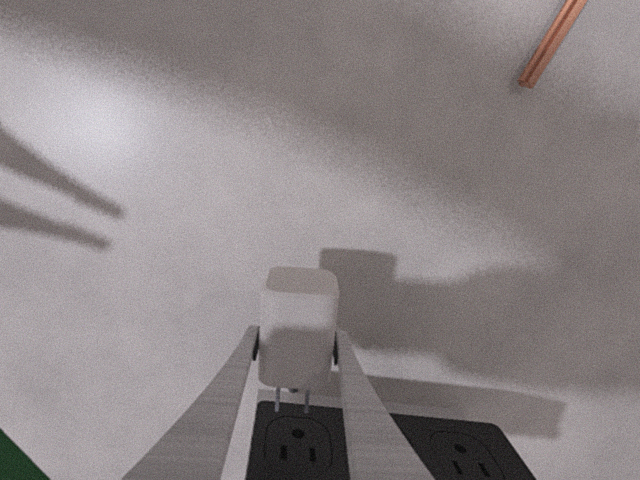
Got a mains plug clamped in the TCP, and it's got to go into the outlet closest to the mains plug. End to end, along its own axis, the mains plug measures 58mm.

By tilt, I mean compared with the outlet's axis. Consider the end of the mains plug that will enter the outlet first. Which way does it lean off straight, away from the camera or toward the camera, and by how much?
Away from the camera, 2°

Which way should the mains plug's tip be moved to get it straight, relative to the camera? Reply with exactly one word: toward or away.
toward

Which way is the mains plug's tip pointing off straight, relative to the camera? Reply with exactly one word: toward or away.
away

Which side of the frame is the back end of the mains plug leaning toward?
Left

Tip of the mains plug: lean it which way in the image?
Left

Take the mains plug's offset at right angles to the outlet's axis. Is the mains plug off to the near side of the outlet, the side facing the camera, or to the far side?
far

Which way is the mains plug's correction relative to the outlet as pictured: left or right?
Right
